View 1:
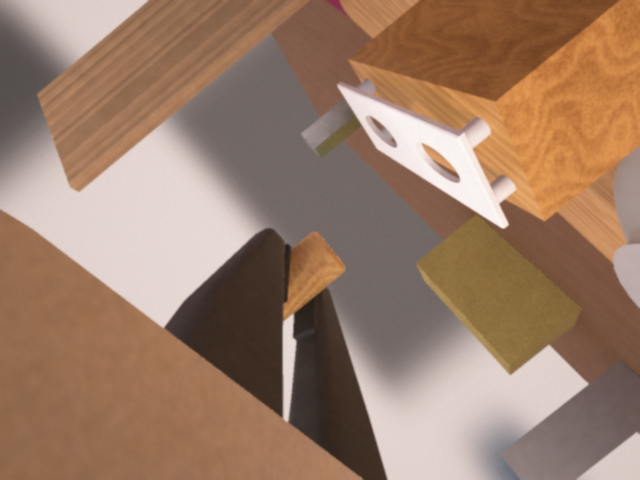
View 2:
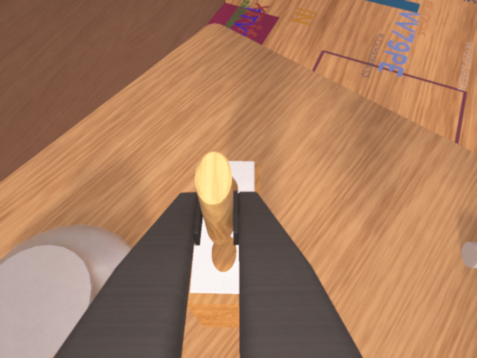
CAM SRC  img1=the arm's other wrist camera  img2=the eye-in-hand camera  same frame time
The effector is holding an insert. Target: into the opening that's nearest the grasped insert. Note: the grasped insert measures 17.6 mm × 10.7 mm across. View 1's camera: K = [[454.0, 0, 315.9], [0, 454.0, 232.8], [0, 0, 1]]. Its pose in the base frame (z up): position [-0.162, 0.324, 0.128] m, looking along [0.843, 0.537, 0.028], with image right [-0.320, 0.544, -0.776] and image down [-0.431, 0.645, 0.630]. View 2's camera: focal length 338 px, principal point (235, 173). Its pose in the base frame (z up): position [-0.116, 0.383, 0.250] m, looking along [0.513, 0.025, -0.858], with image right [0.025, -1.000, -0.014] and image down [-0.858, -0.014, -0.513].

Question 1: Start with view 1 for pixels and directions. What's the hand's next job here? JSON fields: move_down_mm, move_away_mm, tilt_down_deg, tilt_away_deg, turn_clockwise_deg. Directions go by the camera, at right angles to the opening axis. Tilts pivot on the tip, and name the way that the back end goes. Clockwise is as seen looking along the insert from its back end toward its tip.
{"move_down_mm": 0.0, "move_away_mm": 0.0, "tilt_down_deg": 0, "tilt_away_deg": 1, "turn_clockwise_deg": 2}
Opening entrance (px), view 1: (437, 162)
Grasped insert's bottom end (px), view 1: (330, 248)
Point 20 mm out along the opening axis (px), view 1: (376, 211)
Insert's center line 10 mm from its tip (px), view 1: (301, 273)
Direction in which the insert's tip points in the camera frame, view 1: [0.77, -0.64, -0.01]
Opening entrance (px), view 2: (224, 251)
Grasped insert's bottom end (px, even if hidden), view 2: (220, 222)
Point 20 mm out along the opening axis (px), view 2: (221, 236)
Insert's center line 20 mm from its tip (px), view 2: (216, 200)
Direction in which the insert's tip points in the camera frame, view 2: [0.01, 0.50, 0.87]
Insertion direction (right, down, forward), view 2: [0.01, 0.51, 0.86]
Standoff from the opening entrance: 35.1 mm
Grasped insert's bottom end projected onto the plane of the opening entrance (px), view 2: (224, 251)
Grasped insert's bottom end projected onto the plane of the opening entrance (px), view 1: (437, 162)
